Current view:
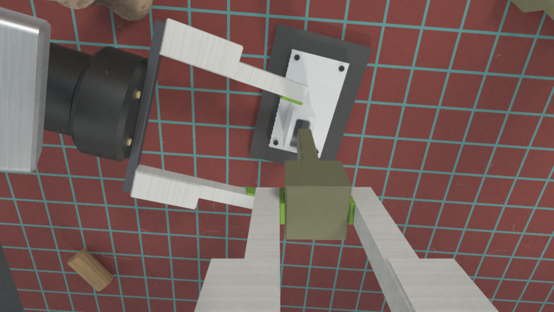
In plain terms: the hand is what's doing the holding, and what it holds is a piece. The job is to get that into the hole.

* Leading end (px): [303, 141]
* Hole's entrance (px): [300, 134]
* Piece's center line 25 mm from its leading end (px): [306, 154]
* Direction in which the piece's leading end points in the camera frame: [0.02, -0.40, 0.91]
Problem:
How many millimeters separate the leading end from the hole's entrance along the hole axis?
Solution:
Hard to tell at this size: roughly 0 to 15 mm. A closer look would help.
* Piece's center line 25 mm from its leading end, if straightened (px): [306, 153]
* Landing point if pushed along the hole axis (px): [303, 141]
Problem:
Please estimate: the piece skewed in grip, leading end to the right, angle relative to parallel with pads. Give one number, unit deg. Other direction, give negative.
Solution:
1
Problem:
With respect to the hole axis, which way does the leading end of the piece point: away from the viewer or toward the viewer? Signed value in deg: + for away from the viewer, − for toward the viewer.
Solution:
-2
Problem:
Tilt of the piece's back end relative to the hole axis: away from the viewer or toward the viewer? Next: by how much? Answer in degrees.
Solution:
2 deg away
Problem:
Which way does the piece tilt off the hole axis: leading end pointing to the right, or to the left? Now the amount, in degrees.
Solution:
1 deg right
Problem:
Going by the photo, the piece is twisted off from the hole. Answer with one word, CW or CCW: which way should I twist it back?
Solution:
CW
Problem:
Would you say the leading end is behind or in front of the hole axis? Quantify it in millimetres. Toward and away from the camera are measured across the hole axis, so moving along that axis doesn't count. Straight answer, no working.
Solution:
6 mm behind
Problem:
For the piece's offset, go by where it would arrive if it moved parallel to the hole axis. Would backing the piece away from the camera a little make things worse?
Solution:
Yes
